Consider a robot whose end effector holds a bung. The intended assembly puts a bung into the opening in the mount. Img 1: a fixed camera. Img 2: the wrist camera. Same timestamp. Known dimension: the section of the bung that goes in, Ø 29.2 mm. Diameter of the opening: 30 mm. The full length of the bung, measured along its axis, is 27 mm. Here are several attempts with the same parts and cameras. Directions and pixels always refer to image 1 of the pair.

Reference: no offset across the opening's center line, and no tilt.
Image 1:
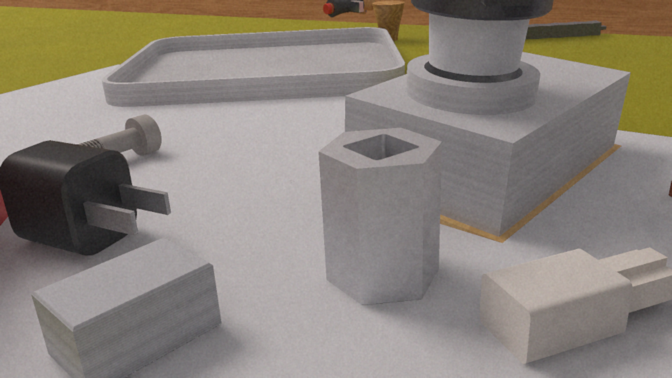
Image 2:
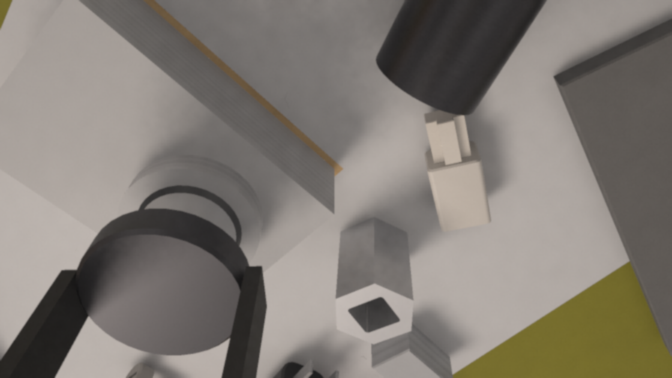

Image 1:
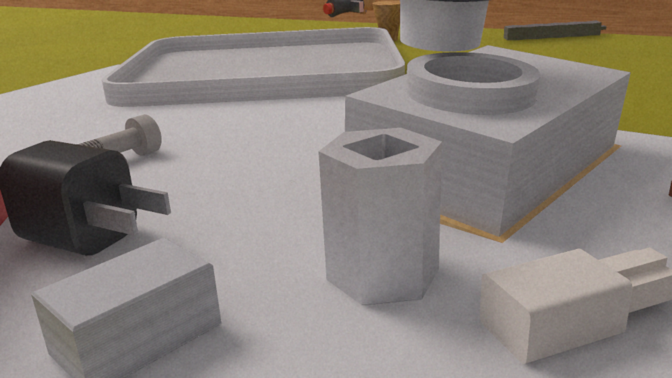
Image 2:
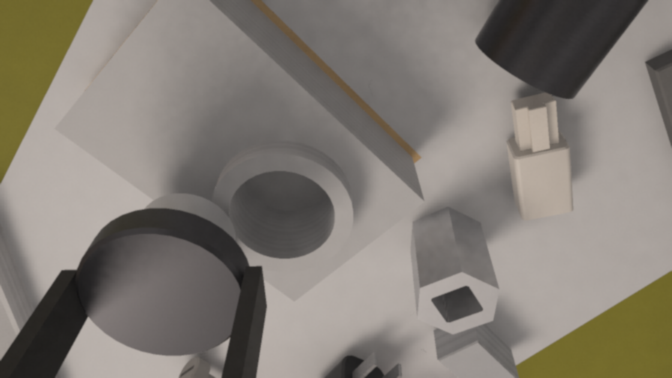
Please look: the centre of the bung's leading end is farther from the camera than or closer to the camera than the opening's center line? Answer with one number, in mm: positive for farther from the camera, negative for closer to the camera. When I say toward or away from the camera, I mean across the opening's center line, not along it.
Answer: 24.9
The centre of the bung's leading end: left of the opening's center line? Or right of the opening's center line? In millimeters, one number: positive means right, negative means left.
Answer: -11.4

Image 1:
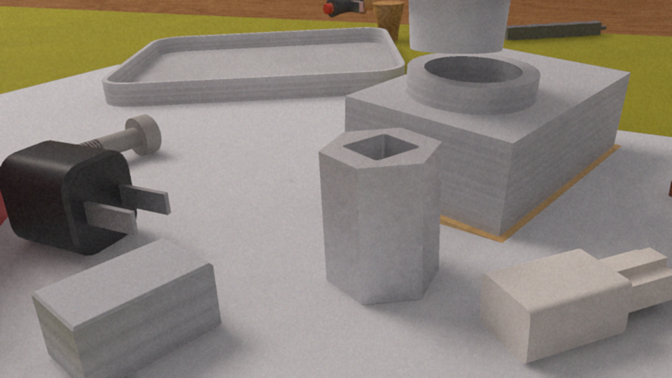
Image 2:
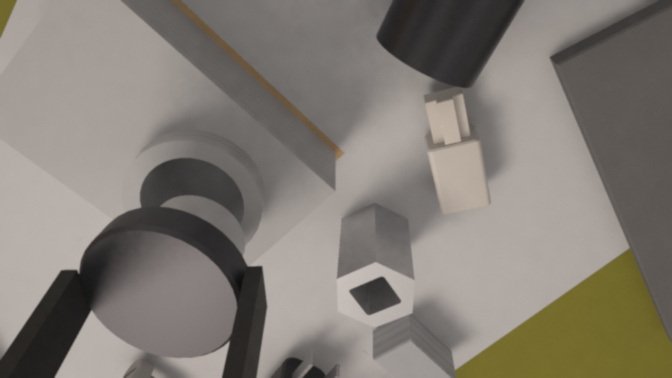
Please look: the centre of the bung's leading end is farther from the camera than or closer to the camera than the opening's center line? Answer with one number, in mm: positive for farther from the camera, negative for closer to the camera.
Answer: -4.3
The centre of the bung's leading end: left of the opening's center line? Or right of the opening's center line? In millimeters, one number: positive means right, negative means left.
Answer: -5.7

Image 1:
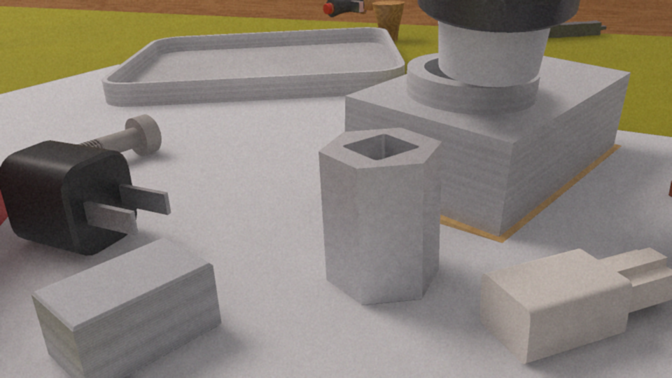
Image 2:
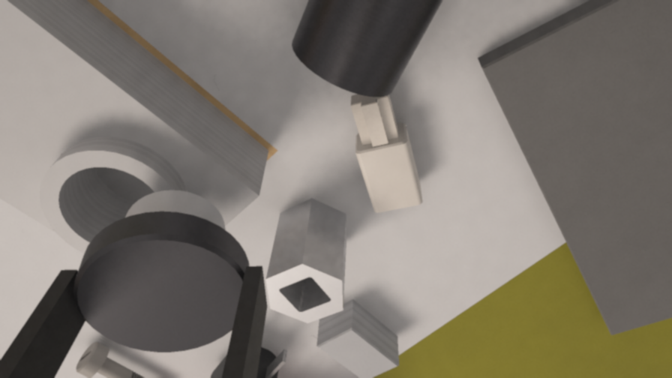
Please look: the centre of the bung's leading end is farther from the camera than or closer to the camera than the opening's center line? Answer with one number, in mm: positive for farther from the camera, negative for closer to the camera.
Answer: -19.2
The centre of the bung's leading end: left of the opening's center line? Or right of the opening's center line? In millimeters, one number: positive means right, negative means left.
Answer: 4.3

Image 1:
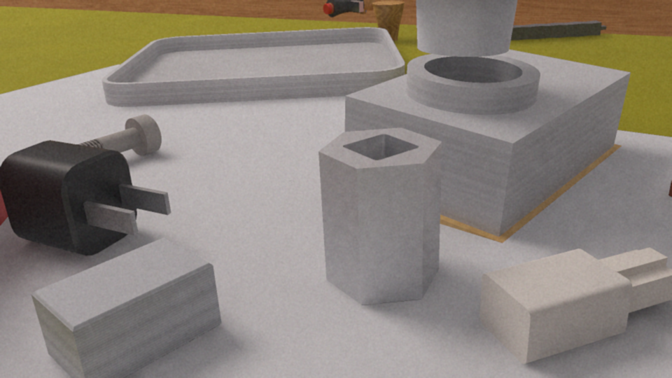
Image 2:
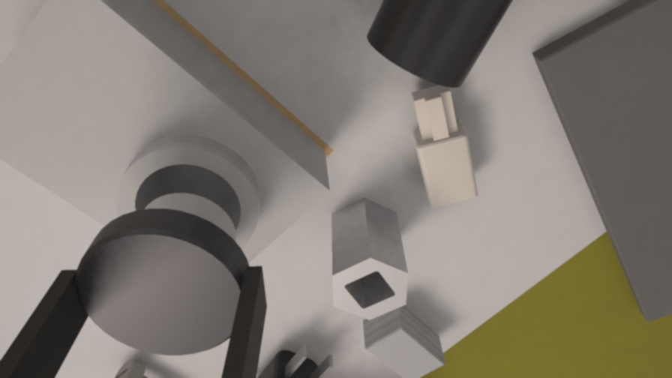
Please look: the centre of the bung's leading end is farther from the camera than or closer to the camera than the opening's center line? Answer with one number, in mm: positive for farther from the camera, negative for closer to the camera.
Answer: -1.4
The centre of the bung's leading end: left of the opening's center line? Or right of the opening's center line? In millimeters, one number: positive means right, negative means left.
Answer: -3.7
